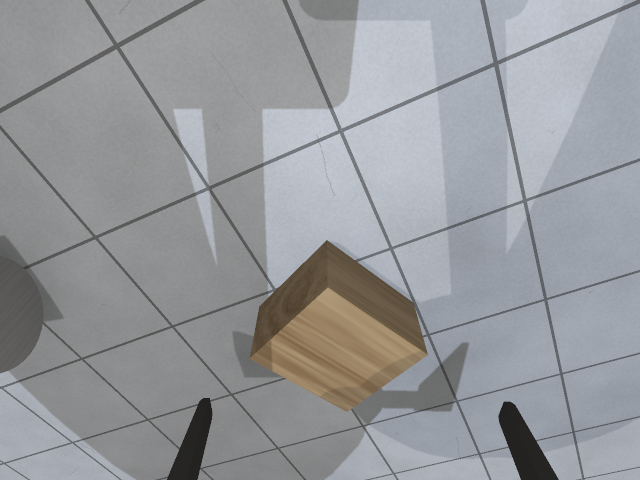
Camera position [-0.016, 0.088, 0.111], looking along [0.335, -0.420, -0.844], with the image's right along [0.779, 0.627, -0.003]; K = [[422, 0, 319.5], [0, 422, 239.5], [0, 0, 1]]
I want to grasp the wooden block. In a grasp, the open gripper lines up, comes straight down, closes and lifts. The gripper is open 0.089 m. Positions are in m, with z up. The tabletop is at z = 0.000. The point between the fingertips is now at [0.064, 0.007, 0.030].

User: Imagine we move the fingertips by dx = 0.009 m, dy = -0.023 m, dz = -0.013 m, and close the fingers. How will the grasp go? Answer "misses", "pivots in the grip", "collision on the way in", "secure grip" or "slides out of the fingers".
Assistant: misses

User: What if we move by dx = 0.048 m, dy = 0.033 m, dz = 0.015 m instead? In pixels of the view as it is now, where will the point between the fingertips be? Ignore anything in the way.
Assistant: [566, 463]

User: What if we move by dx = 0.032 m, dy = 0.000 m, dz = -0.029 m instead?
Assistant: [411, 375]
